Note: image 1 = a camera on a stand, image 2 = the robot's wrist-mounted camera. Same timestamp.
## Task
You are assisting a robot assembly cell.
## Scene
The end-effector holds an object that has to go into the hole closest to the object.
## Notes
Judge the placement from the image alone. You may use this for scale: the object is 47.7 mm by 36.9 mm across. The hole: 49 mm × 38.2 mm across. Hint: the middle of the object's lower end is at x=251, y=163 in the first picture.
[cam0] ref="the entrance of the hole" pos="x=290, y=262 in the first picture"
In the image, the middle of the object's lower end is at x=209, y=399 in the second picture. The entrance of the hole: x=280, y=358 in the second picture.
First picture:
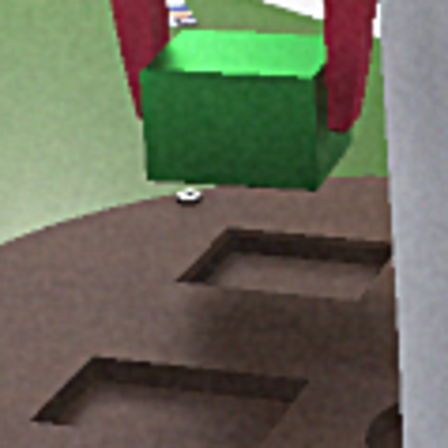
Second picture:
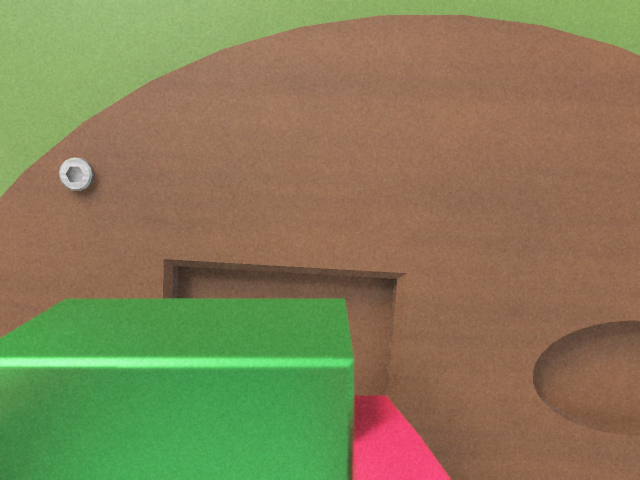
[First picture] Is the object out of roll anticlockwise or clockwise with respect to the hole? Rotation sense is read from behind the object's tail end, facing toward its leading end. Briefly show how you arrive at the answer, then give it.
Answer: Across its leading end, its midline runs from x=170, y=159 to x=333, y=168
Matched to the hole, that would run from x=171, y=157 to x=331, y=170
So it's rolled about 3° anticlockwise
Answer: anticlockwise
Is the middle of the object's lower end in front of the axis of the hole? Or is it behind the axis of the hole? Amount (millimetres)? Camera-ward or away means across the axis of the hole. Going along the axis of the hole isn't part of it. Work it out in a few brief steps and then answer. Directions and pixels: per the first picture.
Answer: The first picture: leading end at x=251, y=163, hole at x=290, y=262
The second picture: leading end at x=209, y=399, hole at x=280, y=358
Let g be the gap along the axis, d the offset away from the first picture's camera, and s the offset to the right in the first picture
s ≈ -9.8 mm
In the first picture it looks 27.3 mm out along the axis: 0.93 g + 0.38 d = 27.3
In the second picture it looks 9.1 mm out along the axis: 0.34 g - 0.84 d - 0.43 s = 9.1
Solving: g = 27.2 mm, d = 5.2 mm
Answer: behind, 5.2 mm
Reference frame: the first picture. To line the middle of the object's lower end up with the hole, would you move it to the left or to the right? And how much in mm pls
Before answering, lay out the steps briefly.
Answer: Leading end at x=251, y=163, hole at x=290, y=262
Gap along the axis ≈ 27.4 mm
Pushed straight in, it lands at x=255, y=256
Its miss has a component of 35.7 px to the left
Scale that way ≈ 3.62 px/mm
Offset = 35.7 / 3.62 = 9.9 mm
Answer: right, 9.9 mm
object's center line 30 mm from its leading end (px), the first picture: x=246, y=59
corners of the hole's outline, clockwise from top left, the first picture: x=231, y=229, x=395, y=245, x=355, y=297, x=182, y=280
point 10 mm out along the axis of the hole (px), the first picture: x=289, y=228
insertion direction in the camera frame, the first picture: [0.02, 0.93, 0.36]
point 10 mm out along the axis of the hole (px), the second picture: x=277, y=375
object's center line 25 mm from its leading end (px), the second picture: x=176, y=472
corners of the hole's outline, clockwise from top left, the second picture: x=171, y=267, x=398, y=280, x=385, y=446, x=167, y=433
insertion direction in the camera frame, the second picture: [0.00, -0.15, 0.99]
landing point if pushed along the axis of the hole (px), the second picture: x=230, y=349
